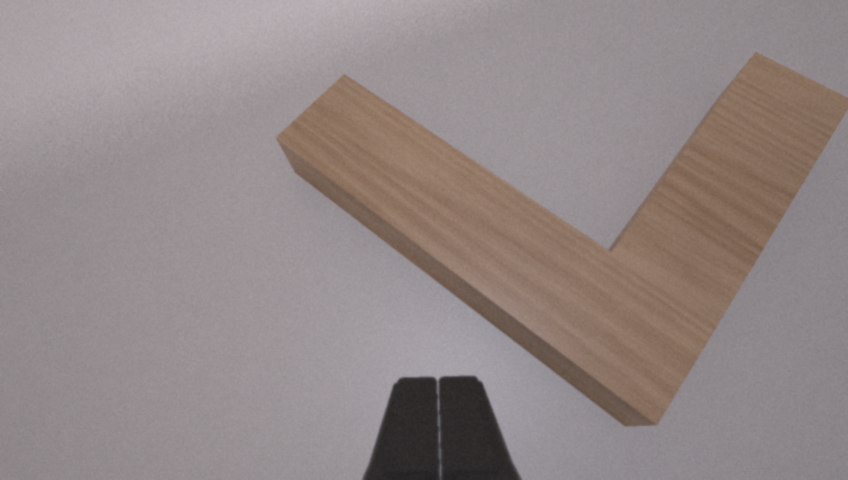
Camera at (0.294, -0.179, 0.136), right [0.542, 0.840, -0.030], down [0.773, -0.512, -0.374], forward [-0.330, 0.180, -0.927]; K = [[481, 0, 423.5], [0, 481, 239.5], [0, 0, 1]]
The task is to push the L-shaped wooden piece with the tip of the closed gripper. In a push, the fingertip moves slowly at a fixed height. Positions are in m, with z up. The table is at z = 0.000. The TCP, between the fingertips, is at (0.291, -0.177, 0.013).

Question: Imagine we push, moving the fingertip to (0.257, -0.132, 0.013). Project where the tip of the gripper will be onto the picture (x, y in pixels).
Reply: (505, 217)

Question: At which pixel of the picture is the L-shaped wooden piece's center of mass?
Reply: (574, 217)

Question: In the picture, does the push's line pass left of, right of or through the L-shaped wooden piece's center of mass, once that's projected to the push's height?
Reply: Left of it

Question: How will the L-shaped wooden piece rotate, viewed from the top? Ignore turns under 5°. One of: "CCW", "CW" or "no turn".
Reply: CW

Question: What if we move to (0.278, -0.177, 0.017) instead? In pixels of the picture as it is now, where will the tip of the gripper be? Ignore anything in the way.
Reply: (409, 368)

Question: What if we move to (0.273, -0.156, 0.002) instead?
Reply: (464, 320)

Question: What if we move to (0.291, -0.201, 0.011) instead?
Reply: (351, 477)
